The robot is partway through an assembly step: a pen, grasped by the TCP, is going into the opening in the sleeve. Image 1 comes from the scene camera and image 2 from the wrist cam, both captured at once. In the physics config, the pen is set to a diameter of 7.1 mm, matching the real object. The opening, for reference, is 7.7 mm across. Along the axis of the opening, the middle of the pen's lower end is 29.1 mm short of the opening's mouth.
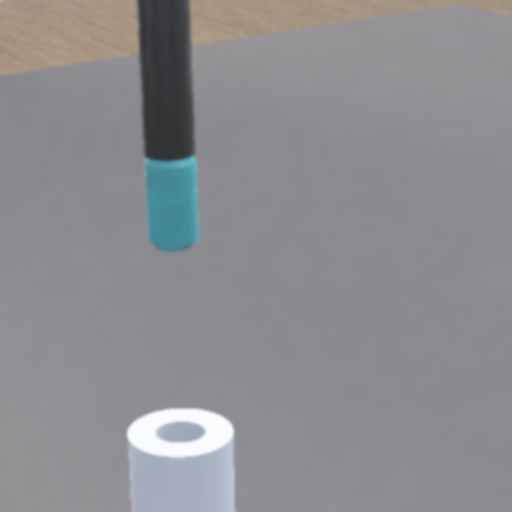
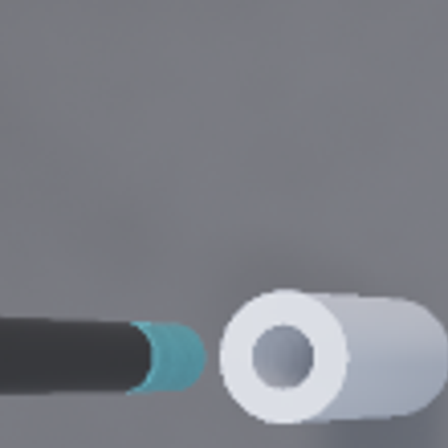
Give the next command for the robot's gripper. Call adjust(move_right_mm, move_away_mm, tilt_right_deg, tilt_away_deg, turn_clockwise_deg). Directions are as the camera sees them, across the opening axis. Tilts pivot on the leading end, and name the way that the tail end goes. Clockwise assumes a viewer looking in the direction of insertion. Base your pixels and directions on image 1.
adjust(0.0, 0.0, 0, 0, 0)
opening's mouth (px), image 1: (180,432)
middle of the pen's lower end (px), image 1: (173,245)
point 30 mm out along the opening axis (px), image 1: (173,239)
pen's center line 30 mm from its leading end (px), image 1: (164,35)
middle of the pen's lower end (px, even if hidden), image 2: (177,357)
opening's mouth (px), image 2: (282,357)
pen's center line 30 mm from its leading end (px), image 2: (41,356)
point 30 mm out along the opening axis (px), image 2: (174,357)
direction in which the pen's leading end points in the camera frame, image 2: [0.60, 0.00, 0.80]
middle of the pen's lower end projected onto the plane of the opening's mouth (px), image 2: (282,357)
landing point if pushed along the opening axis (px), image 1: (180,432)
